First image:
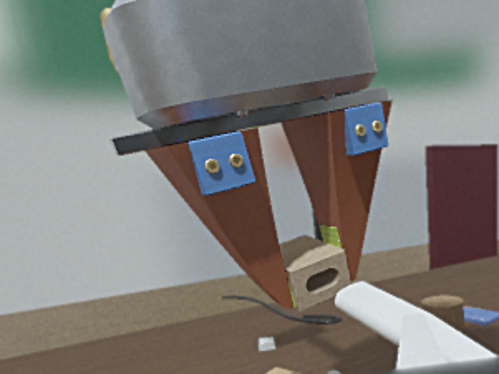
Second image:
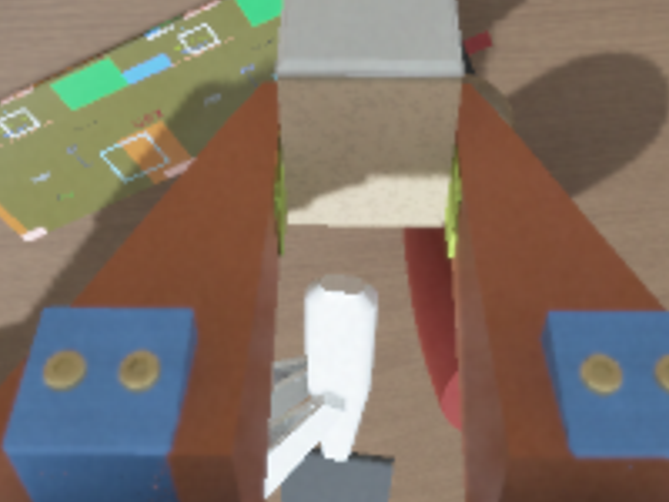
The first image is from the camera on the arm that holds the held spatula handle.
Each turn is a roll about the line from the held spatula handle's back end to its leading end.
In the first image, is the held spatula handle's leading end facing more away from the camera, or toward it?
Away
